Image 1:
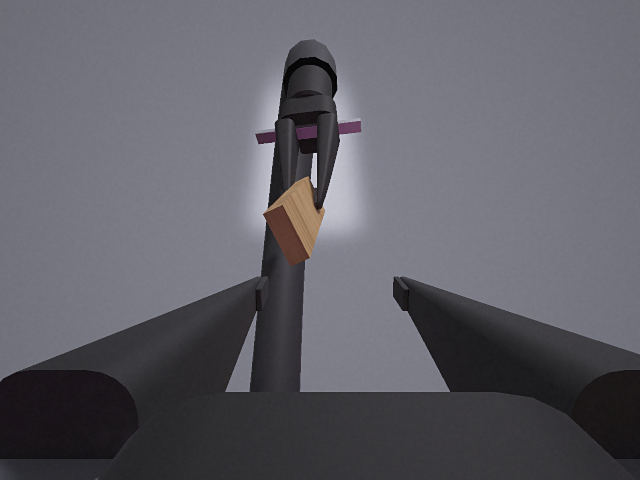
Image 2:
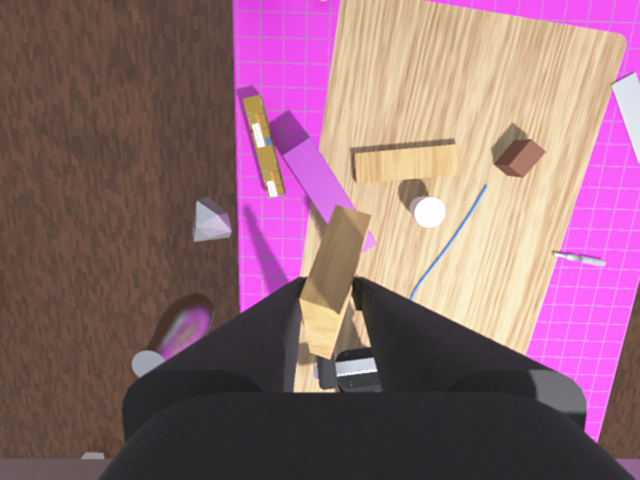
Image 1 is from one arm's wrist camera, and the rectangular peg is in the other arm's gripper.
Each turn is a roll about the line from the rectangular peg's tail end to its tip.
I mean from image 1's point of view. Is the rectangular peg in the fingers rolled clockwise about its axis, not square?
No
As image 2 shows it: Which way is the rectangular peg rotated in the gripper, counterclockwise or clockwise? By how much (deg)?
Clockwise, 19 deg
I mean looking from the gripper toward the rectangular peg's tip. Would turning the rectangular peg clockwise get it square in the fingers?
No
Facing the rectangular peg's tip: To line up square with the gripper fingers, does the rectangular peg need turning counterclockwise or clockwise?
Clockwise
